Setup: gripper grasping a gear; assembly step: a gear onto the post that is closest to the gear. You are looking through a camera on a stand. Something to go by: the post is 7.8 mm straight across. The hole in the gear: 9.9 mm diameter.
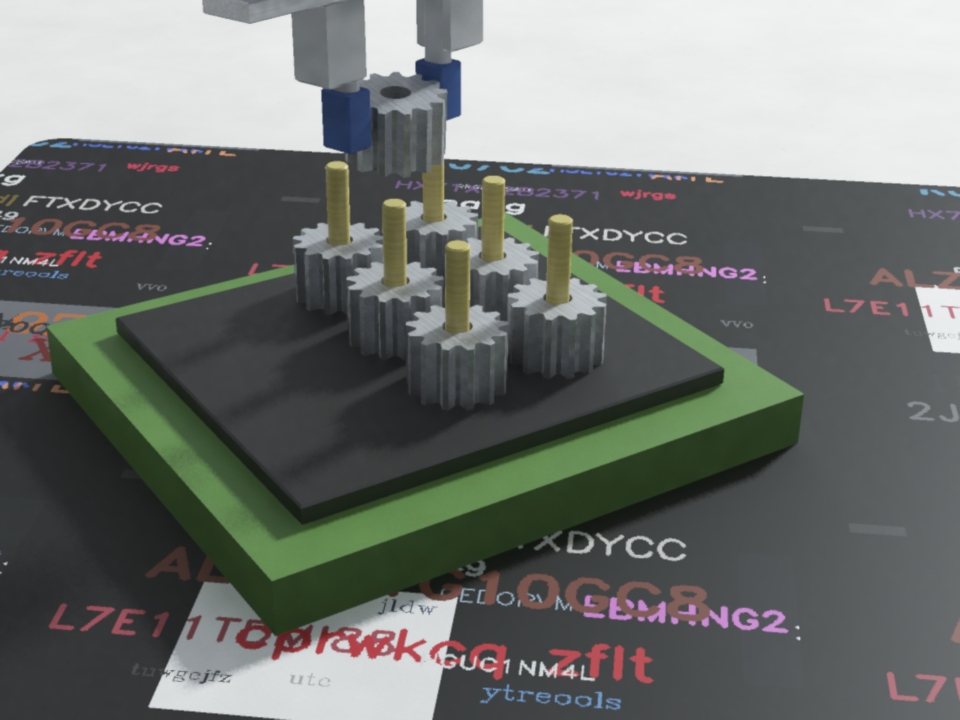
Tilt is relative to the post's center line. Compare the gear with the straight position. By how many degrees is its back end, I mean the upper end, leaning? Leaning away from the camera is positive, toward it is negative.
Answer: -5°

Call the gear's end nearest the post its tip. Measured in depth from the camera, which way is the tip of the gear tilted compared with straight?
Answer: Away from the camera
